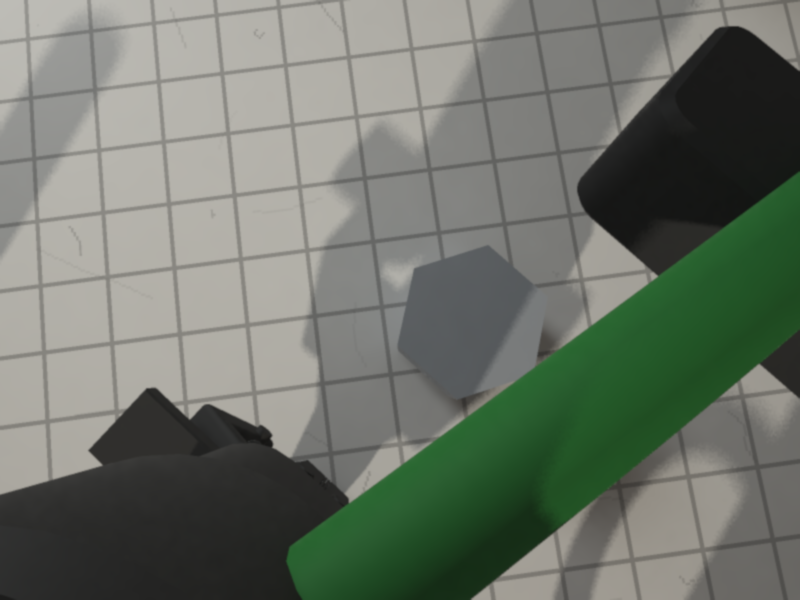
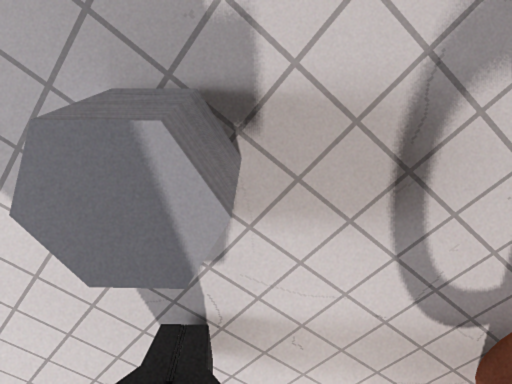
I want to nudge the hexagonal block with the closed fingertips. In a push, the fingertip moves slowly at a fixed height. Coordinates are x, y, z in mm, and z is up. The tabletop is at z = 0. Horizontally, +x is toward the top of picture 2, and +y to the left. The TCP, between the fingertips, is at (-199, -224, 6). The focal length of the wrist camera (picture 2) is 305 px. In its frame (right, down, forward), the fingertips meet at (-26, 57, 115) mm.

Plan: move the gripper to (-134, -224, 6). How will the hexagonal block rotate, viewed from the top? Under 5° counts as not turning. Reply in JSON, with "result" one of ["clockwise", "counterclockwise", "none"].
{"result": "none"}

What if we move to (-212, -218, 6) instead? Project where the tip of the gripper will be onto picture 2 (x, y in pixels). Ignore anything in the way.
(176, 364)

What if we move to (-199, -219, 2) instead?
(175, 334)
